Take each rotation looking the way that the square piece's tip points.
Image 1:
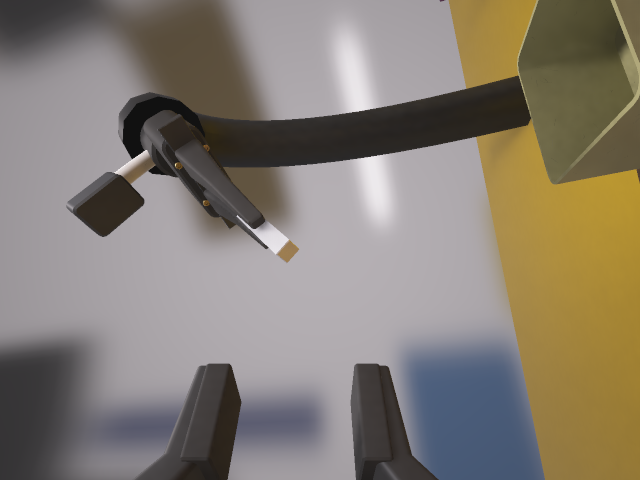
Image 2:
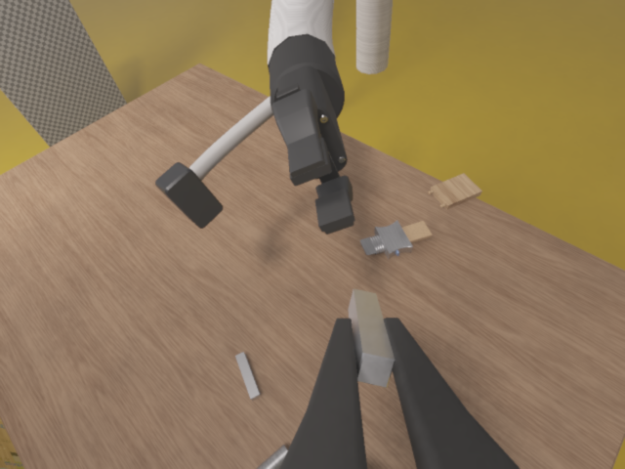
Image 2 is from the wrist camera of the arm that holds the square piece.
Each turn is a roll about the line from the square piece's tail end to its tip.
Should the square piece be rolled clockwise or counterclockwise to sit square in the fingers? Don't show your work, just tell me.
counterclockwise
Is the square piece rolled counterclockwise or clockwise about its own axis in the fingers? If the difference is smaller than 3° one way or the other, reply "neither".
clockwise
